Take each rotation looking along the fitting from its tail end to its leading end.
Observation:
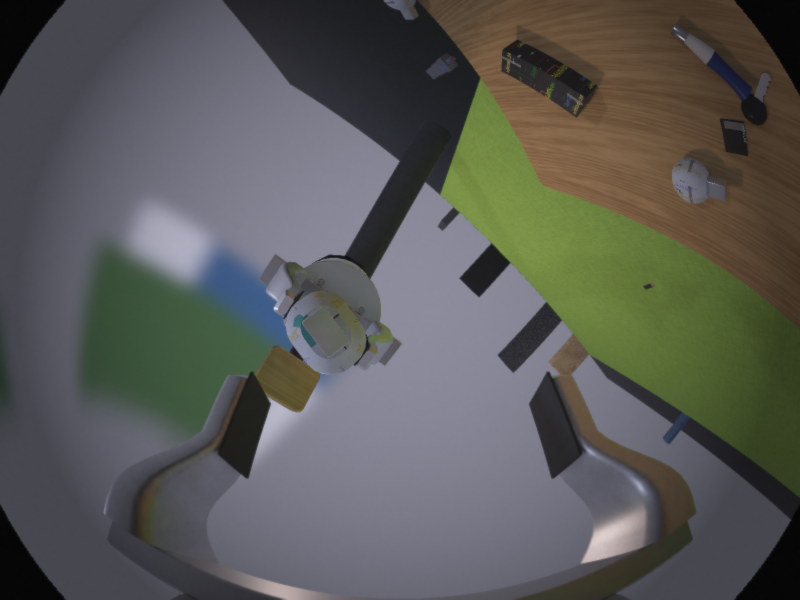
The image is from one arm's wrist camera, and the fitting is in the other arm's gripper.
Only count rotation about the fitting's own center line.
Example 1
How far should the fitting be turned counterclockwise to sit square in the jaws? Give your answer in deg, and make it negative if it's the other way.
-19

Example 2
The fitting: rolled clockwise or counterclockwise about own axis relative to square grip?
Counterclockwise
